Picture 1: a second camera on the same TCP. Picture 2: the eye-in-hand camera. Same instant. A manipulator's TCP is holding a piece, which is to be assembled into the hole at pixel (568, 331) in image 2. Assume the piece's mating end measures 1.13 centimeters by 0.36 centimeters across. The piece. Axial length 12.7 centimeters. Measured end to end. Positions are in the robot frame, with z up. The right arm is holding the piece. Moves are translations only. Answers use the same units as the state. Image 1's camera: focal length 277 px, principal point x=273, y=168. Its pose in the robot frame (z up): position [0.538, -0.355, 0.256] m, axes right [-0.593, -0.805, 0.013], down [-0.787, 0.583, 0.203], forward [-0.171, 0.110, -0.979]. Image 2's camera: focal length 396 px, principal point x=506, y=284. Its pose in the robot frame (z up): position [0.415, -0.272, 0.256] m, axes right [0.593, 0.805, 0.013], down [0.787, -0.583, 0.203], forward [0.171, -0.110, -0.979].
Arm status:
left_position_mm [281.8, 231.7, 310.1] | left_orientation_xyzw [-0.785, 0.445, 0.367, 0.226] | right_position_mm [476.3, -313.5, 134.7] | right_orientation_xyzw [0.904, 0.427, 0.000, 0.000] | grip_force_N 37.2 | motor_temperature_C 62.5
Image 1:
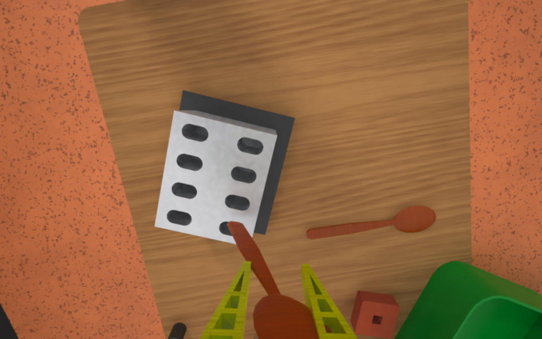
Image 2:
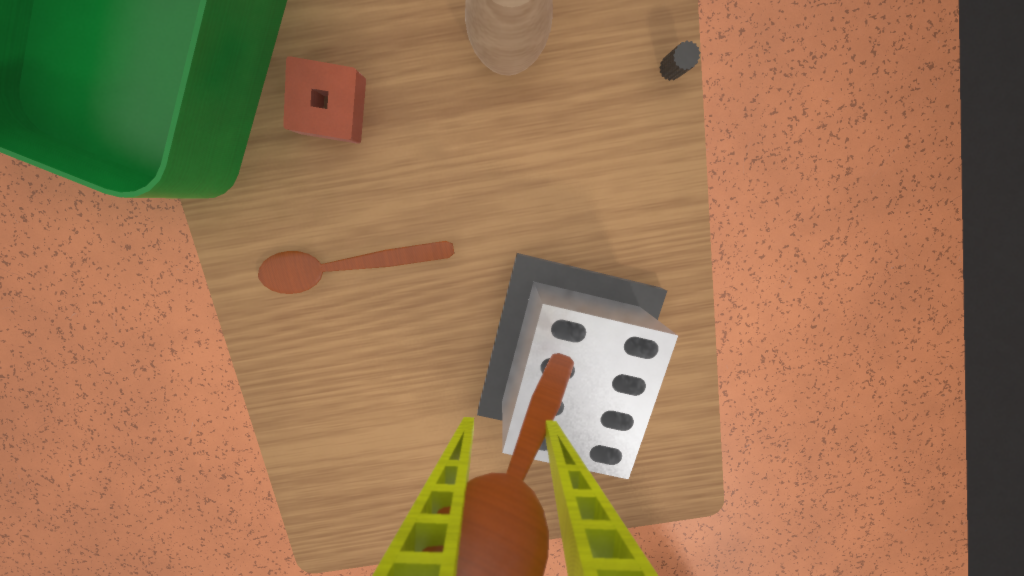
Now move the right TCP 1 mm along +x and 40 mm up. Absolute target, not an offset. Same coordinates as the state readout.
[477.3, -313.5, 174.7]
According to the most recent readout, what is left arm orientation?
[-0.785, 0.445, 0.367, 0.226]
